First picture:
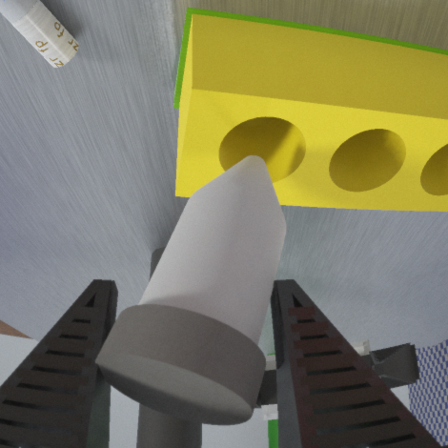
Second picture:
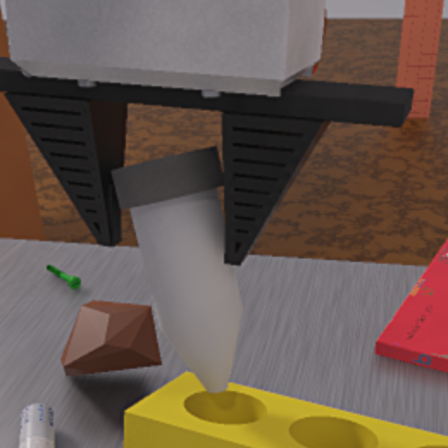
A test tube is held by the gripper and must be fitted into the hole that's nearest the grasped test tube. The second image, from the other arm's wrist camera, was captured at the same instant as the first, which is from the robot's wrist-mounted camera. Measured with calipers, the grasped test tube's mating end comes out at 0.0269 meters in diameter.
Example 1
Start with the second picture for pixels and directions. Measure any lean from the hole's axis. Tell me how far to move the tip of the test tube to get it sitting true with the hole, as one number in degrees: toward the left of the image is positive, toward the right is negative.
17°
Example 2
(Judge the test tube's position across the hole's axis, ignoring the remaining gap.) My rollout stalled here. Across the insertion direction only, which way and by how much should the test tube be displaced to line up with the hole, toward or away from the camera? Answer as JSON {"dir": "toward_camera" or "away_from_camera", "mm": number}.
{"dir": "toward_camera", "mm": 1}
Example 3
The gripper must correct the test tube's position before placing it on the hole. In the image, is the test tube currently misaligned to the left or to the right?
To the left
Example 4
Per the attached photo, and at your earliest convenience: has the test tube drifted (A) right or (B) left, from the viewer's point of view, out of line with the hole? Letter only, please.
B
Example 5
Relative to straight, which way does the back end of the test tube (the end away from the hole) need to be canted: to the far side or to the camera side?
Camera side
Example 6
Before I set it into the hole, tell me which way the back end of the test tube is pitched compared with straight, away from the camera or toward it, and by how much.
Away from the camera by 5°
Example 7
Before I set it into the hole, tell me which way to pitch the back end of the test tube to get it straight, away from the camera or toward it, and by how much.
Toward the camera by 5°
